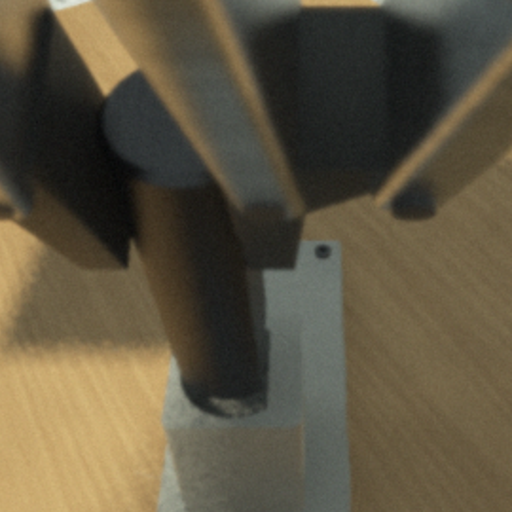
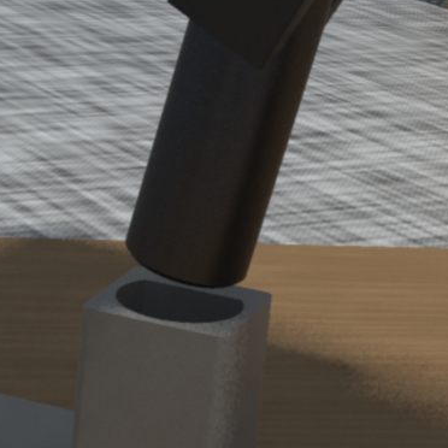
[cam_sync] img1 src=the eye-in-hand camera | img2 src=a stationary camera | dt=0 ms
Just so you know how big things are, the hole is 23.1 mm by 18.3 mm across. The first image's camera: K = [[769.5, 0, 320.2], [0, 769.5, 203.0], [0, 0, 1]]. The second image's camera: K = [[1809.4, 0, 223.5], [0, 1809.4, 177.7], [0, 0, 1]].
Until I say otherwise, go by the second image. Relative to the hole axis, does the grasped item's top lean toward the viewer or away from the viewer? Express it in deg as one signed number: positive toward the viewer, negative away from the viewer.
+3
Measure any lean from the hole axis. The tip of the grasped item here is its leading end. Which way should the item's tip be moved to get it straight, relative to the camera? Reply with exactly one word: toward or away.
toward
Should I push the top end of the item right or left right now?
Left
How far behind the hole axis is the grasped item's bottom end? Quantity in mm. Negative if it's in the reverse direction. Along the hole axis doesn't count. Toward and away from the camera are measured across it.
-0.1
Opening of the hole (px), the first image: (236,368)
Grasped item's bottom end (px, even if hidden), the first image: (232,348)
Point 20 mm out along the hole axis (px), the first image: (227,306)
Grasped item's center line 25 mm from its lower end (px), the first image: (220,285)
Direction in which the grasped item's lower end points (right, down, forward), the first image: [-0.01, 0.58, 0.81]
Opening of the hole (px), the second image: (179,300)
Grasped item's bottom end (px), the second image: (184,262)
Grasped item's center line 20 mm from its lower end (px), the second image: (215,160)
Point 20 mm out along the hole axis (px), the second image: (190,192)
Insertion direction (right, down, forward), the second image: [-0.10, 0.96, 0.27]
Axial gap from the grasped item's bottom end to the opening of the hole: 7.1 mm
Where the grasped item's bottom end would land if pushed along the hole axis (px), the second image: (180,300)
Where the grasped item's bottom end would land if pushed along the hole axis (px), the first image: (235,368)
